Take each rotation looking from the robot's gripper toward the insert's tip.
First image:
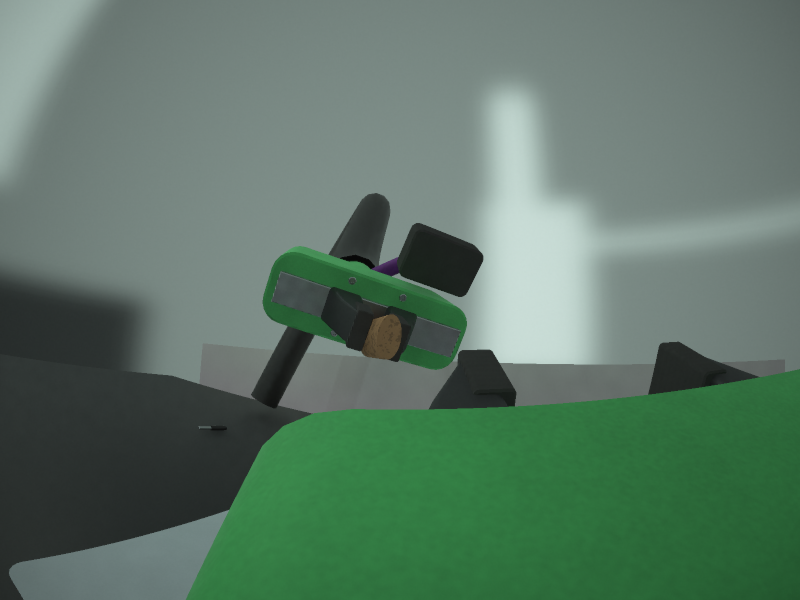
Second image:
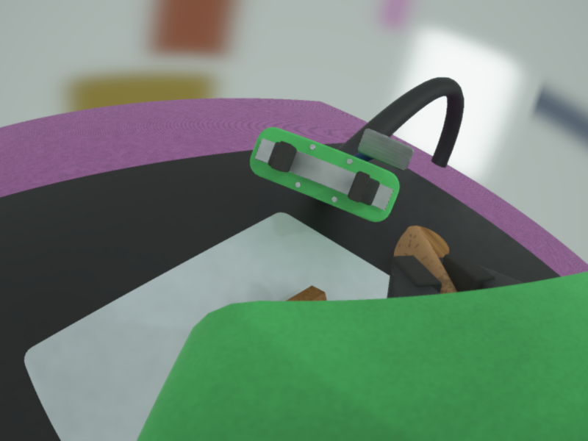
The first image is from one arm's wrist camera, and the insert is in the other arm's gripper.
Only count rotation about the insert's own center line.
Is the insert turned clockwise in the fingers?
yes
